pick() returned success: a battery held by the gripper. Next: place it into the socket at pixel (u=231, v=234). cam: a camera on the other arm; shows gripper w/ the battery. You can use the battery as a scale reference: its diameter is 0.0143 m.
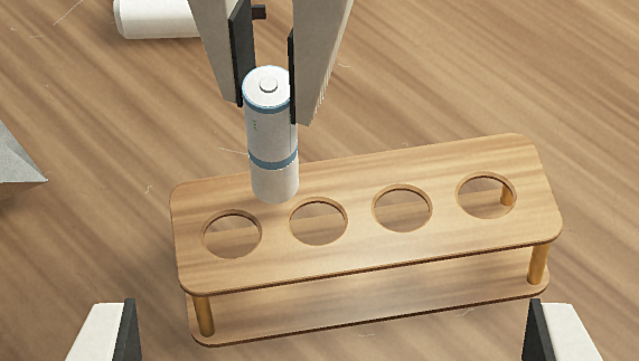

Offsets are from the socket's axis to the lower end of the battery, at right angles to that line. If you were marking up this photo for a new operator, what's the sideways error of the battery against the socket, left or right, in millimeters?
Right, 15 mm

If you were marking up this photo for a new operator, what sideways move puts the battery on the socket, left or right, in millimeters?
Left, 15 mm

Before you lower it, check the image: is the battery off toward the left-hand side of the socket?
No

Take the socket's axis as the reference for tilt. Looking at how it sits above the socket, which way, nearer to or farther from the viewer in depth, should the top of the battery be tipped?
Away from the viewer

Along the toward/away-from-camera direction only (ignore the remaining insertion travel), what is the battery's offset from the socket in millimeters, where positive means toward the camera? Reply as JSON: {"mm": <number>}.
{"mm": -9}

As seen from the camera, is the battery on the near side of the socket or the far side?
far

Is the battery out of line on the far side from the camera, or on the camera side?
On the far side from the camera, 9 mm.
